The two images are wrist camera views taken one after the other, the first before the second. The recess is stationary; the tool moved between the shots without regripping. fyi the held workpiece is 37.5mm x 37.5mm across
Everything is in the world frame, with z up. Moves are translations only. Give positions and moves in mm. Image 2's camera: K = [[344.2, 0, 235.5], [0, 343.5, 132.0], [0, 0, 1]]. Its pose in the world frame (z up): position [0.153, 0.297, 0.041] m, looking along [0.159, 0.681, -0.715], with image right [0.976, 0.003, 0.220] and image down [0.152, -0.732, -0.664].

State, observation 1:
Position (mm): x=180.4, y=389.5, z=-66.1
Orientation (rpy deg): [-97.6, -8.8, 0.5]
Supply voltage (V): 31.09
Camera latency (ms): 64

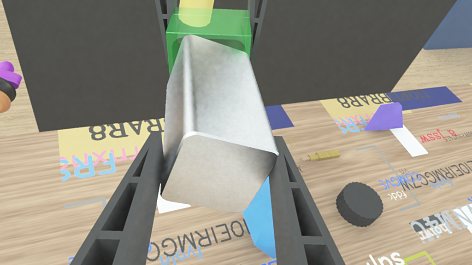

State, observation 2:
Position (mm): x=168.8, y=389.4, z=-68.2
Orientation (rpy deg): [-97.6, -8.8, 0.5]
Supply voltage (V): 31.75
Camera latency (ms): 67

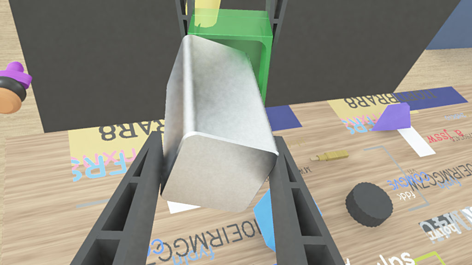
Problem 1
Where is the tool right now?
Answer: x=168.8, y=389.4, z=-68.2
